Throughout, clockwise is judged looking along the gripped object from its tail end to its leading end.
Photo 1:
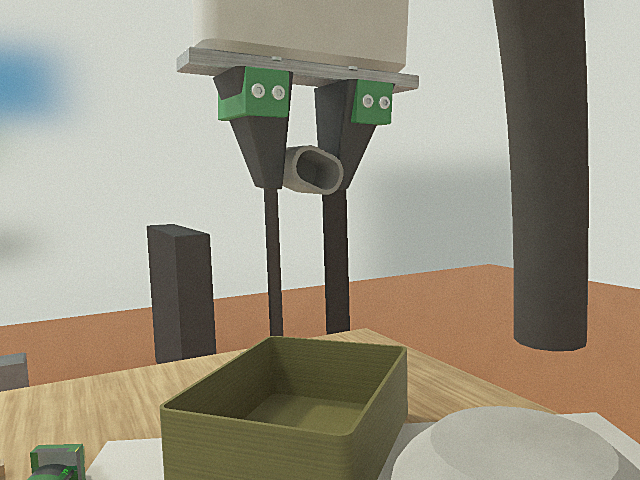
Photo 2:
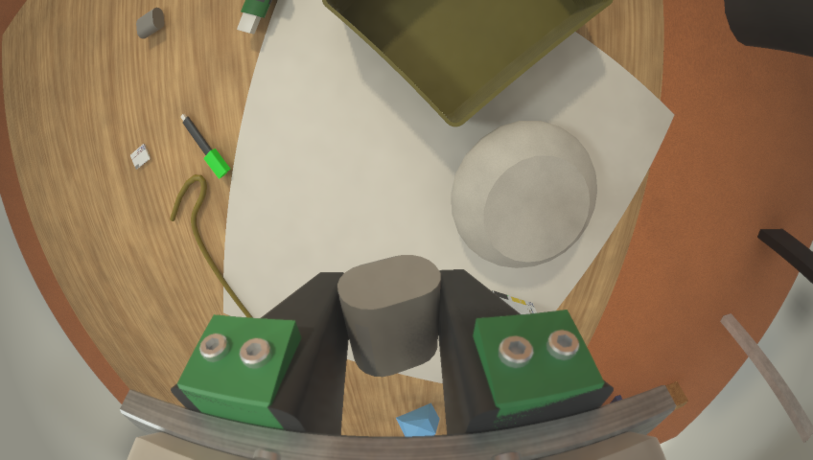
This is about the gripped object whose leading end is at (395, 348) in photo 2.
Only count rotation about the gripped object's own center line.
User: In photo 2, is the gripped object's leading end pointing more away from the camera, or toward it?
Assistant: Away

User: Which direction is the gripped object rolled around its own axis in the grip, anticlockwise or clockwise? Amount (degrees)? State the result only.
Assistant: Anticlockwise, 22°

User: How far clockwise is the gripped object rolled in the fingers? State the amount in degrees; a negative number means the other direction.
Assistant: -22
